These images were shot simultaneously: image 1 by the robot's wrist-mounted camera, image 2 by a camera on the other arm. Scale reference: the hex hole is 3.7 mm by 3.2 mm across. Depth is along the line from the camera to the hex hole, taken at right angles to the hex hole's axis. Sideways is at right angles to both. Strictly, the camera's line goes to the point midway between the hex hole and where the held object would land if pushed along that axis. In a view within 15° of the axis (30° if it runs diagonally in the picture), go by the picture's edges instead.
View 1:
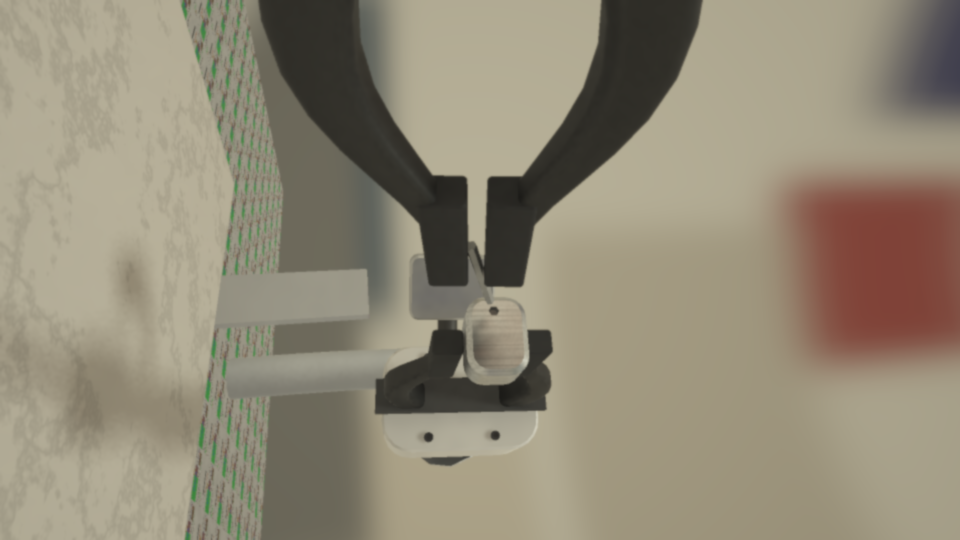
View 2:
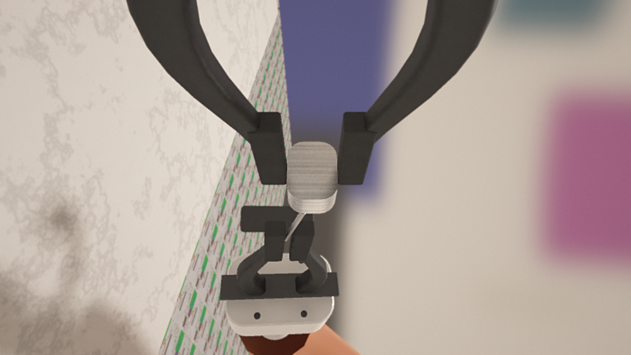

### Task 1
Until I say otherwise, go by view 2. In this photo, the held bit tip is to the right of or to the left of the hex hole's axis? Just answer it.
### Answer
left

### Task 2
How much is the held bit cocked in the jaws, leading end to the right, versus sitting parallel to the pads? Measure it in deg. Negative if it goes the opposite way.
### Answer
8
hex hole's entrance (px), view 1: (493, 310)
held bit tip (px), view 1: (489, 300)
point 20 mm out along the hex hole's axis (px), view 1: (503, 289)
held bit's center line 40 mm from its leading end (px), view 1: (470, 245)
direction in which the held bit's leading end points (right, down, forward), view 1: [0.14, 0.40, 0.91]
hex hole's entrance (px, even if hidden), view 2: (309, 203)
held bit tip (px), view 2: (303, 211)
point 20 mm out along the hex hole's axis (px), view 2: (308, 219)
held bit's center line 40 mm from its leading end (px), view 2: (285, 239)
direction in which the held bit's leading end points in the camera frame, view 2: [0.27, -0.47, -0.84]
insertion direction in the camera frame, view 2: [0.02, -0.47, -0.88]
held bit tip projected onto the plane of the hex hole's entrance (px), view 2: (303, 203)
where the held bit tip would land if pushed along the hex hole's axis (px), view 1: (485, 310)
